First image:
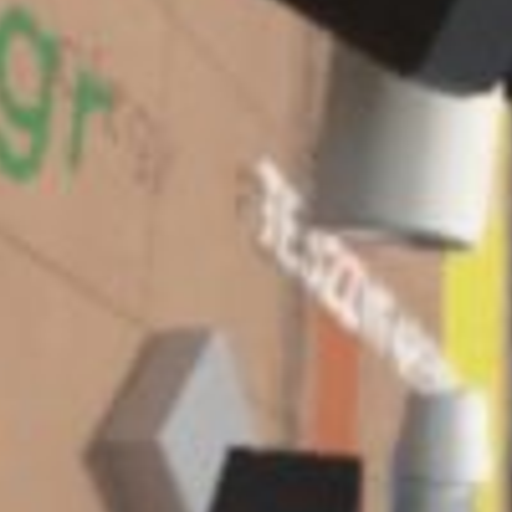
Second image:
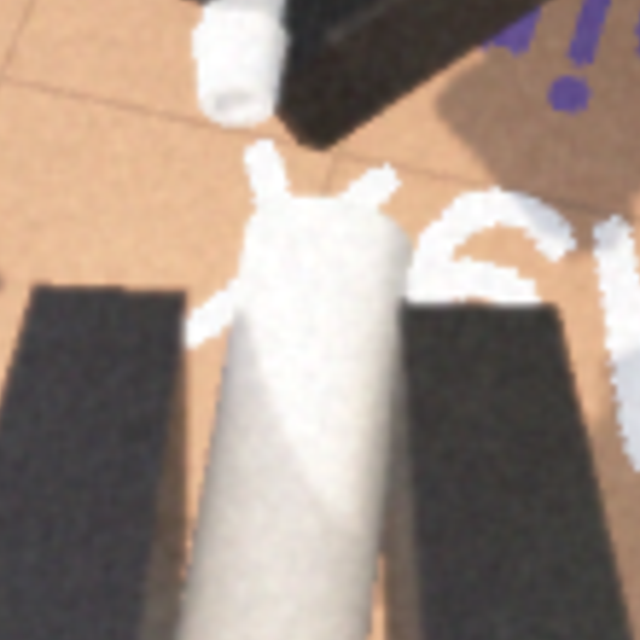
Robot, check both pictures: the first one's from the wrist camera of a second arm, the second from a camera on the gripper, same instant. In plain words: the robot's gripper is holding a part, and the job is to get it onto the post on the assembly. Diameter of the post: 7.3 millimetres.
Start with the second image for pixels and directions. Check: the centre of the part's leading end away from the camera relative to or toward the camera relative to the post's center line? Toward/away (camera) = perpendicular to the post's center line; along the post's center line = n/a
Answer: away
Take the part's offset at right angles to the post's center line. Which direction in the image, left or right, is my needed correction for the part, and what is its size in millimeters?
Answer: Left, 7.4 mm
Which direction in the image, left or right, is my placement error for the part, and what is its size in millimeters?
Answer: Right, 7.4 mm
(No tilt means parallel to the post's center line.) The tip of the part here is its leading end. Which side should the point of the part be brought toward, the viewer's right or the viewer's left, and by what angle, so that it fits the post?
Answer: The viewer's left, 6°
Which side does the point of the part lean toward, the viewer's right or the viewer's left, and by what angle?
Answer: The viewer's right, 6°
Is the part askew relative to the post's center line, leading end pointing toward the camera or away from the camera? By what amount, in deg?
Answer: away, 1 deg
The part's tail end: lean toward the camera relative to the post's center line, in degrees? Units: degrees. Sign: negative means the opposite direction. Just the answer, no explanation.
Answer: 1
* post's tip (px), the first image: [446, 390]
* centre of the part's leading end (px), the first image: [392, 238]
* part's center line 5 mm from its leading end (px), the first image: [401, 168]
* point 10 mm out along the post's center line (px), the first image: [455, 255]
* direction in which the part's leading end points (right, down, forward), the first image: [-0.13, 0.99, -0.02]
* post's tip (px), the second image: [236, 105]
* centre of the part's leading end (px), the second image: [330, 240]
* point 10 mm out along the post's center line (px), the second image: [229, 217]
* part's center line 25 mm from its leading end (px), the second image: [282, 567]
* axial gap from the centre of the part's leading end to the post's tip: 10.8 mm
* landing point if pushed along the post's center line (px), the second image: [332, 118]
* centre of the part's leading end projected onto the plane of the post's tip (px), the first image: [381, 392]
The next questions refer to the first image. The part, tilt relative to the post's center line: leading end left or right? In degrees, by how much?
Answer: left, 4 deg
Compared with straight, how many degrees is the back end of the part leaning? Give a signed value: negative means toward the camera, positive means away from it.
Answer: +5°
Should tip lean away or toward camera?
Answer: away
